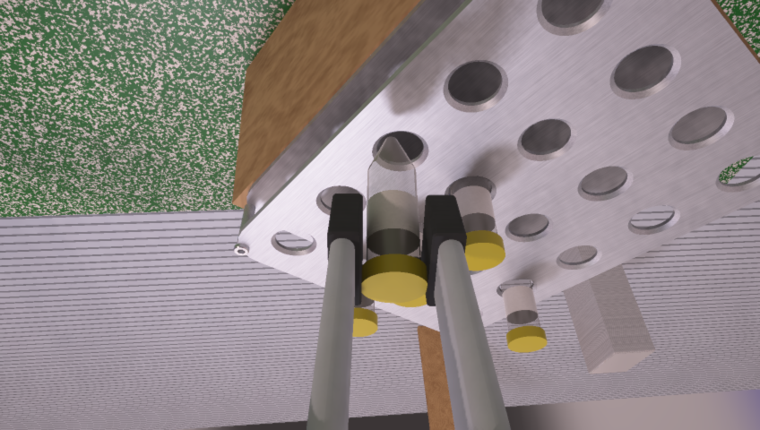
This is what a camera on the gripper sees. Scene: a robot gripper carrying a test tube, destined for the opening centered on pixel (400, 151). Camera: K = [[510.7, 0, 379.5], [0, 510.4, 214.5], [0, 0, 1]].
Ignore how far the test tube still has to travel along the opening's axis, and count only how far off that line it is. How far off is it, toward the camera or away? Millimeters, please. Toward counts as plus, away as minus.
+13 mm
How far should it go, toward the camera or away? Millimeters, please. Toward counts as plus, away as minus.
-13 mm
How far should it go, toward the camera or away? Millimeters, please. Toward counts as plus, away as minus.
-13 mm
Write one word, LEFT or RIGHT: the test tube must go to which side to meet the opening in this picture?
RIGHT
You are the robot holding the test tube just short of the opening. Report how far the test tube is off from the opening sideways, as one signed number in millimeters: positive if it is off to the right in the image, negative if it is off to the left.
-3 mm
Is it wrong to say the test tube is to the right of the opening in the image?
Yes
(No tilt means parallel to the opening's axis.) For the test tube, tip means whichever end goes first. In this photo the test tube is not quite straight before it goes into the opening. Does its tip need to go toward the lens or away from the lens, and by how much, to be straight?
Away from the lens, 3°
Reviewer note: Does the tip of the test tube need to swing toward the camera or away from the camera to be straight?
The tip needs to swing 3° away from the camera.
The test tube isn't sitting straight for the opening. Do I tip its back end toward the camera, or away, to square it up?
Toward
